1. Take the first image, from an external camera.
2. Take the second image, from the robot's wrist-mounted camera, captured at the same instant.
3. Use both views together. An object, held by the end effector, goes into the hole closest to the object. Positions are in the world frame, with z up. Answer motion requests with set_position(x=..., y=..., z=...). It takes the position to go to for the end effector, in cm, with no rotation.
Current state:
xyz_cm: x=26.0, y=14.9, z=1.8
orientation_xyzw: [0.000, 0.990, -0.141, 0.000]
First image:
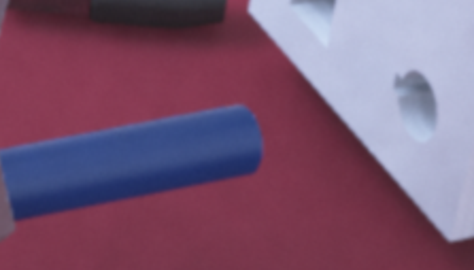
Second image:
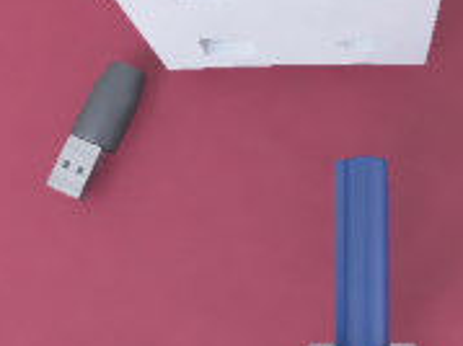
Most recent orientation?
[0.000, 0.990, -0.141, 0.000]
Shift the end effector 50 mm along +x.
set_position(x=31.0, y=14.9, z=1.8)
